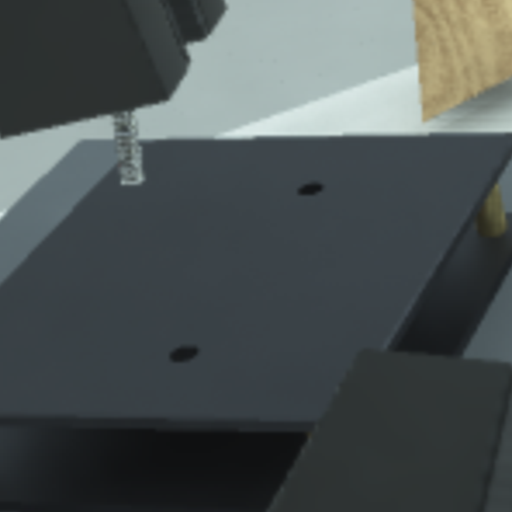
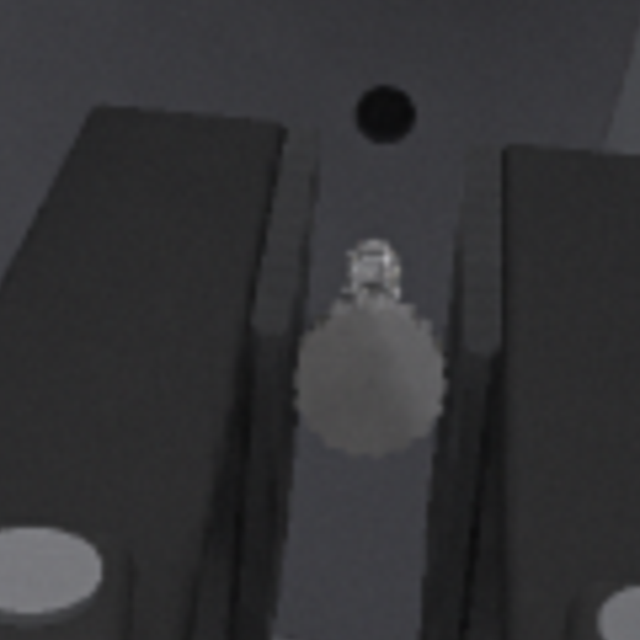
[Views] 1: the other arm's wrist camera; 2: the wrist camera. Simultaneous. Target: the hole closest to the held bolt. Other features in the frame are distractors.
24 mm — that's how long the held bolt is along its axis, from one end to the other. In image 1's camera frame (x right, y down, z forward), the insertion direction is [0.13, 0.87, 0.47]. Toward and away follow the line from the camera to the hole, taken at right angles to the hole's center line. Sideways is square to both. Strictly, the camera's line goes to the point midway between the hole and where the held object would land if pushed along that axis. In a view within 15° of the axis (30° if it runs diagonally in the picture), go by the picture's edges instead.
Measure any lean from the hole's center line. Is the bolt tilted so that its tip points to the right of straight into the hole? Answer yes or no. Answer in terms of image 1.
no
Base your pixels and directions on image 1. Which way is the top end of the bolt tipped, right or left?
It's tipped right.
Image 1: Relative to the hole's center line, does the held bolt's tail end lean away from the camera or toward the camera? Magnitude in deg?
Toward, 4°
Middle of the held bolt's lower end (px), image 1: (132, 180)
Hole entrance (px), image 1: (184, 353)
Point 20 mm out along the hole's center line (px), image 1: (146, 225)
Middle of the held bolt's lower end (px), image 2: (373, 265)
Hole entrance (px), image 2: (385, 115)
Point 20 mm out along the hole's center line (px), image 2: (376, 220)
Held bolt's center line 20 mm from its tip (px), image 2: (370, 361)
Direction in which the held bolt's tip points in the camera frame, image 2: [-0.01, -0.10, 0.99]
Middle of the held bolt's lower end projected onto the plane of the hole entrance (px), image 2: (385, 117)
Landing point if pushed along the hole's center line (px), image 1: (183, 354)
